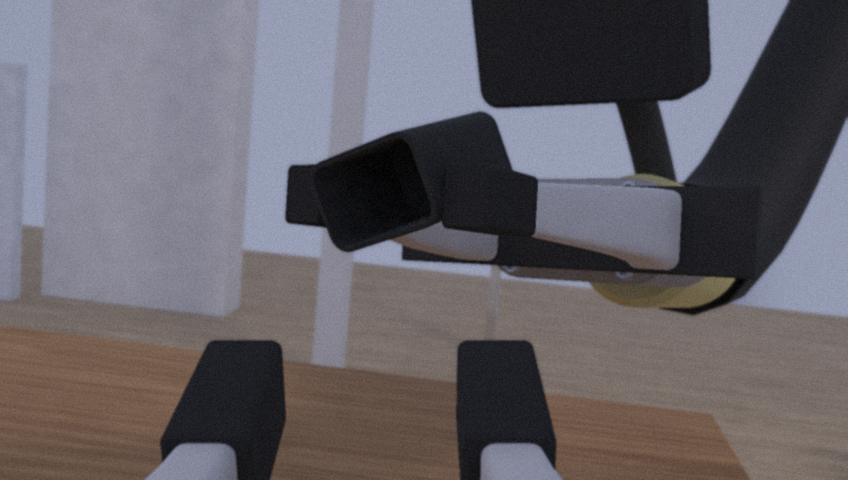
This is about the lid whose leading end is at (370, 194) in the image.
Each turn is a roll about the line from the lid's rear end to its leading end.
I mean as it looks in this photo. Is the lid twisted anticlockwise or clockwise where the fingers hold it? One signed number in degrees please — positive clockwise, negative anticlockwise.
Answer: -16.6

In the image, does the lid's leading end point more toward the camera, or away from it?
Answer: toward
